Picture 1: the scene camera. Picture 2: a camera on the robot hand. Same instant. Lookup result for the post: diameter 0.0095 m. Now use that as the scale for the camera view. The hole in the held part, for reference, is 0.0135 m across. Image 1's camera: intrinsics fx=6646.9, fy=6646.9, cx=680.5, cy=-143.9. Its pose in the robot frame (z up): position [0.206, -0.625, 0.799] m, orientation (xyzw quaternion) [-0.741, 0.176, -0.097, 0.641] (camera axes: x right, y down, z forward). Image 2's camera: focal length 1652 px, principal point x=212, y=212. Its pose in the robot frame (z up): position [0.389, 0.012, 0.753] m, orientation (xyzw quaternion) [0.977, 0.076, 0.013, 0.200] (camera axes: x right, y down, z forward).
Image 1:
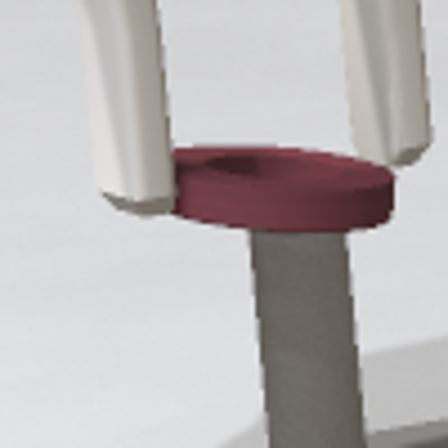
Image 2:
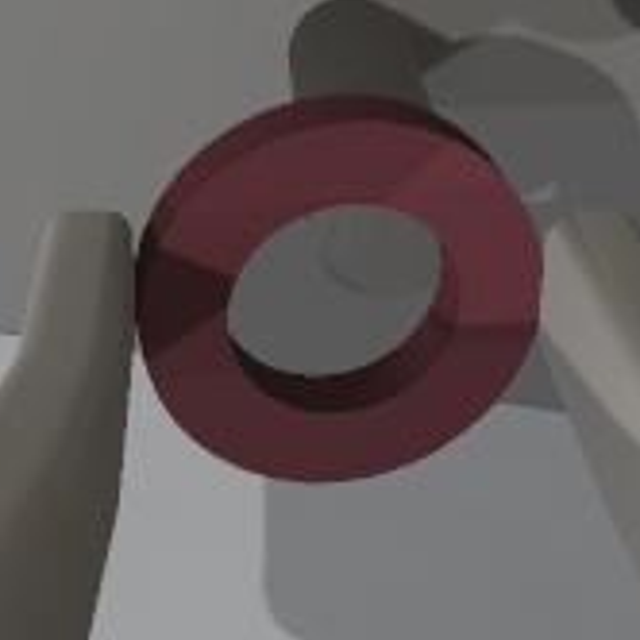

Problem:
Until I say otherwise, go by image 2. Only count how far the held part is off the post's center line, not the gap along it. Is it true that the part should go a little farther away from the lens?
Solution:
No
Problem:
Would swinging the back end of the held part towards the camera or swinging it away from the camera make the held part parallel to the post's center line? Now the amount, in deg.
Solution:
5° towards
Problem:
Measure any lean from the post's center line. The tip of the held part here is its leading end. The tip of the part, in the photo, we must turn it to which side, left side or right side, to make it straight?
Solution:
right
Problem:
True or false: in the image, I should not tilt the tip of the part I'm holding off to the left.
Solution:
True
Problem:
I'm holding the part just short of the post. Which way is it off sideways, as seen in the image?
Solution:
Left.
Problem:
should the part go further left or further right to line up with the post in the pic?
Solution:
further right
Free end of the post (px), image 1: x=297, y=226
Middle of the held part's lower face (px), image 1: x=271, y=210
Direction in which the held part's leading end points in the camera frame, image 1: [-0.08, 0.99, 0.12]
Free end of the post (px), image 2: x=388, y=226
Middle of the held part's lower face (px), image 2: x=329, y=276
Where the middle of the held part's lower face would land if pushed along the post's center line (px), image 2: x=326, y=258
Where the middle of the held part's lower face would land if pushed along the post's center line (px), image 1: x=274, y=236
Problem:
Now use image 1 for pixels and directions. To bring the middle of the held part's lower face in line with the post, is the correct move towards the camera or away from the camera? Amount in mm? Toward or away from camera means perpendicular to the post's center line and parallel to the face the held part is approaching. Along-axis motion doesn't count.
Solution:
3.5 mm away
